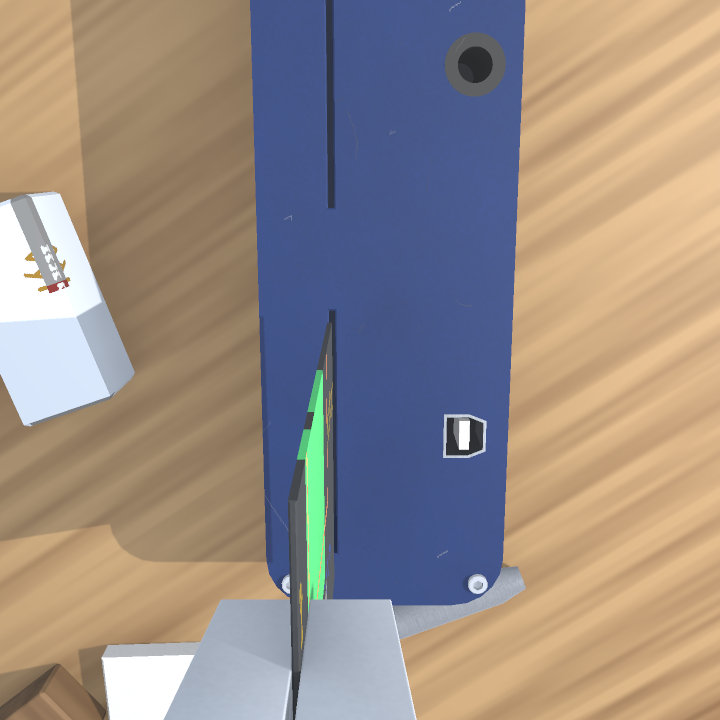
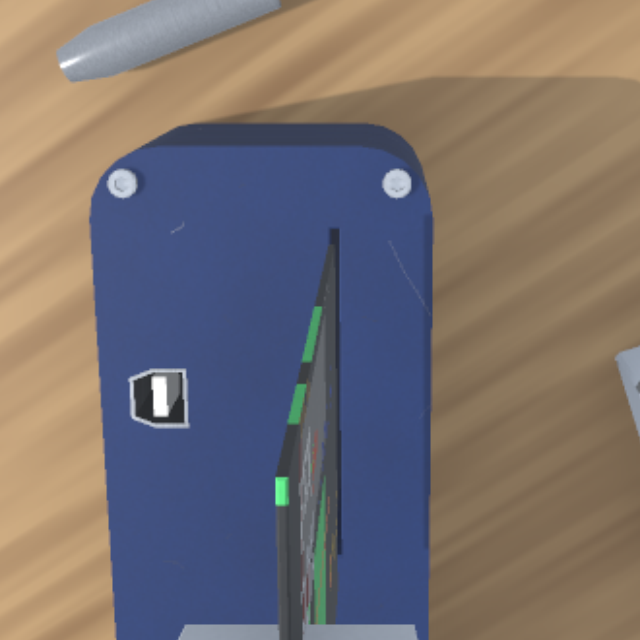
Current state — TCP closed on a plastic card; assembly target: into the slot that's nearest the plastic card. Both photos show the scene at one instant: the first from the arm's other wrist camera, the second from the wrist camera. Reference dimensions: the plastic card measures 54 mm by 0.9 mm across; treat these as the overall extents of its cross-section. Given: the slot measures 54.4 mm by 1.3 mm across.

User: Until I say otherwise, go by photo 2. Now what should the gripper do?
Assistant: It's lined up and straight, so slide it straight in.
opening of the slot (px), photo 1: (333, 436)
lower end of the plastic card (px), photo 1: (330, 454)
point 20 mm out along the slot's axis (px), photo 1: (329, 469)
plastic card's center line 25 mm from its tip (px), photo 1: (325, 505)
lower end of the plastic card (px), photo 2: (333, 423)
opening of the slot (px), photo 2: (336, 398)
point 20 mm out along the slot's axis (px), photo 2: (331, 444)
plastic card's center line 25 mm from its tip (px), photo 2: (325, 490)
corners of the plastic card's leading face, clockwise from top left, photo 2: (328, 254), (334, 254), (338, 580), (332, 580)
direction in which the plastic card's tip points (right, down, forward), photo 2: [0.00, -0.24, 0.97]
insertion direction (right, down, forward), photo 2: [0.00, -0.25, 0.97]
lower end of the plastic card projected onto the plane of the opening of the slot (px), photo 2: (336, 398)
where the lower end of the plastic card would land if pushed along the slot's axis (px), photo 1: (333, 436)
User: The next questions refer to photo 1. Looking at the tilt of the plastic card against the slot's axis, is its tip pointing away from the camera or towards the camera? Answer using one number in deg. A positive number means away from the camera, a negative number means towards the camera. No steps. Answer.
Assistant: 0
